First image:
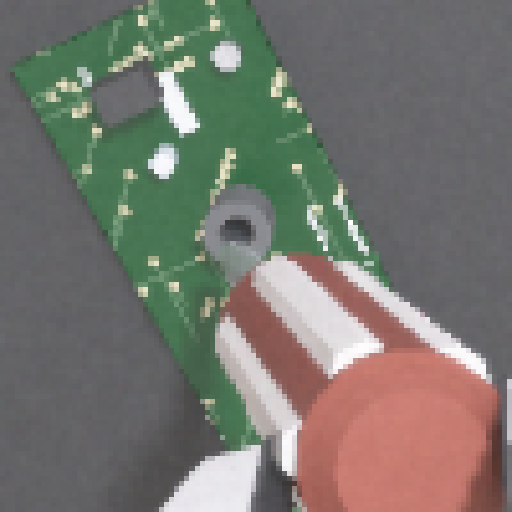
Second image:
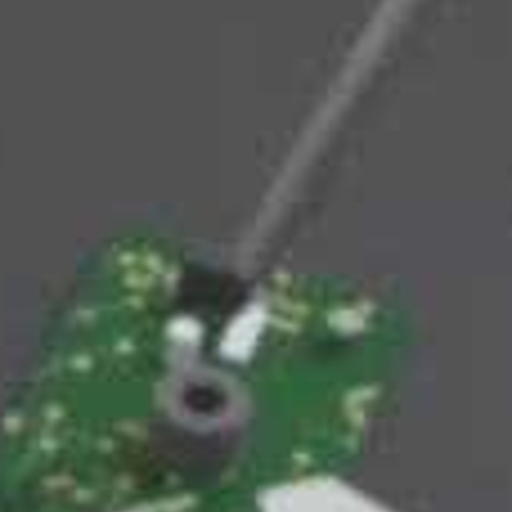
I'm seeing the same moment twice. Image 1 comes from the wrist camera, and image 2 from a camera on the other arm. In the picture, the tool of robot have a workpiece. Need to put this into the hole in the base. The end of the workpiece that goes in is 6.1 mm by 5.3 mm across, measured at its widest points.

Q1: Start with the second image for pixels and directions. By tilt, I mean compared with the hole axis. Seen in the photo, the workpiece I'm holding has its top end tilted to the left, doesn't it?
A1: No
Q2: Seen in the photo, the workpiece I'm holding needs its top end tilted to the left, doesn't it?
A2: Yes
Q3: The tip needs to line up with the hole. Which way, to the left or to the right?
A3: Left
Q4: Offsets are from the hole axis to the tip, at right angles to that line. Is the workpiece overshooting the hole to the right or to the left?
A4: right
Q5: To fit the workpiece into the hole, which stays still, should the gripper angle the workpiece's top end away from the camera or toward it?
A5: Angle the top end 4.6 degrees toward the camera.
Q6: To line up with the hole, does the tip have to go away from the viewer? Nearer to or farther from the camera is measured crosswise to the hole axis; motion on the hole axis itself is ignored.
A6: No
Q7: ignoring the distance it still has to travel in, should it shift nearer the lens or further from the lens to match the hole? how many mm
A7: nearer the lens, 1 mm
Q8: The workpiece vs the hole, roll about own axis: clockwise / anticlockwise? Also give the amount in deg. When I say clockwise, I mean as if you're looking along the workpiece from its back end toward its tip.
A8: Can't tell exactly from this view: probably between 13.0° clockwise and 18.0° anticlockwise. I'd look again from closer, or from another side.
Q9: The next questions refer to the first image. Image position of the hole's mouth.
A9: [237, 234]
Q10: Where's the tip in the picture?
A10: [234, 258]
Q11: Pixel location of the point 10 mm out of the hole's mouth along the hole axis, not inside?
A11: [230, 255]
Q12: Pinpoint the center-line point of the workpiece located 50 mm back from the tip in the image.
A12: [272, 302]
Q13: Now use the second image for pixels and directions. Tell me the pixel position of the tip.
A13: [253, 268]
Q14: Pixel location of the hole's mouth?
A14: [203, 397]
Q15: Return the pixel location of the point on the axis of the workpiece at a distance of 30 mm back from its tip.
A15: [387, 49]
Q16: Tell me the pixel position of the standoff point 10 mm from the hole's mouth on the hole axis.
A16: [214, 332]
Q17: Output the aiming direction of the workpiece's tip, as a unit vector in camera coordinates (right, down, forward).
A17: [-0.38, 0.64, 0.67]
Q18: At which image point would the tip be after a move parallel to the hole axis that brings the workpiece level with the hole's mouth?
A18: [229, 394]
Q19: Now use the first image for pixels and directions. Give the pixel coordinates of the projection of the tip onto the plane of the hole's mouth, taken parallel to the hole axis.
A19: [246, 218]
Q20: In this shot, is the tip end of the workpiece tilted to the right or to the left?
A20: It's tilted to the left.
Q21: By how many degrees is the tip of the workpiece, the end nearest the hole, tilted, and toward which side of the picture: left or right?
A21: 7.3° to the left
